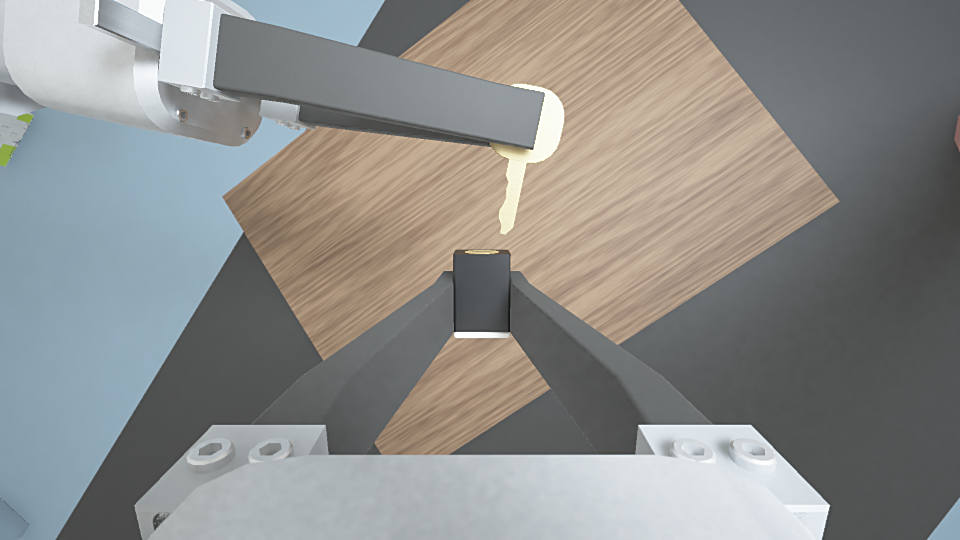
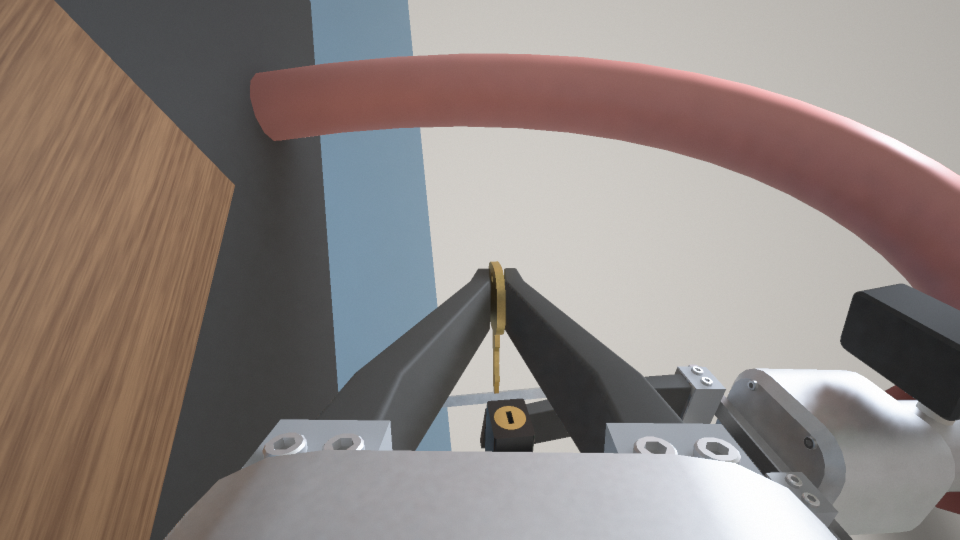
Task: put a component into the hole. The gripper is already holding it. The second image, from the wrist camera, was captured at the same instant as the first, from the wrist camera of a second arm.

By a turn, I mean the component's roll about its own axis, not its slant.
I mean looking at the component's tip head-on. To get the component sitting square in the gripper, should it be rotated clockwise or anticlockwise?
anticlockwise
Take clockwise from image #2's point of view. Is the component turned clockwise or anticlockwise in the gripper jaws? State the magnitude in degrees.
anticlockwise, 8°
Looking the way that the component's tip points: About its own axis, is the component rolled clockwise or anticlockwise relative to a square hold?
anticlockwise
